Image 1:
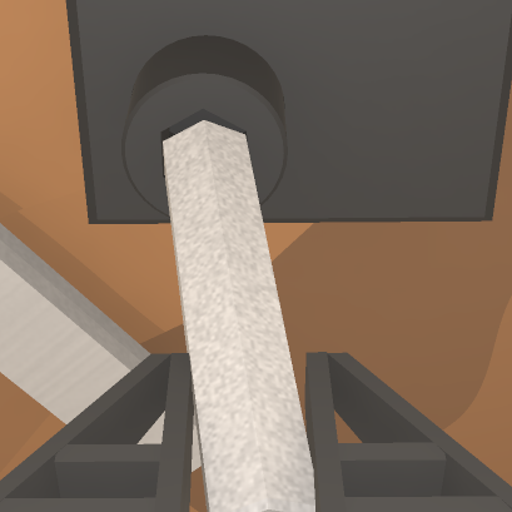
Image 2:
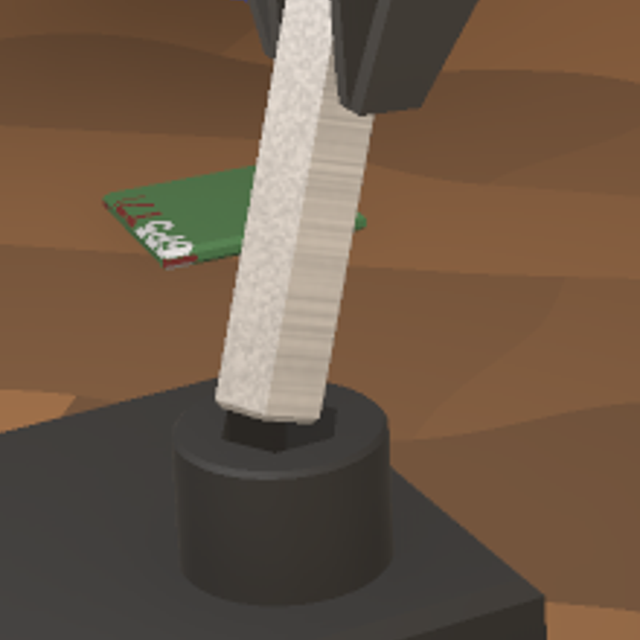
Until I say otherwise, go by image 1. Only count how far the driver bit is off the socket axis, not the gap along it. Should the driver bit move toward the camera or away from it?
away
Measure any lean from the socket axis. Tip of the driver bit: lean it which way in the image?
Right
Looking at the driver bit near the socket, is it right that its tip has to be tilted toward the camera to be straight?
No
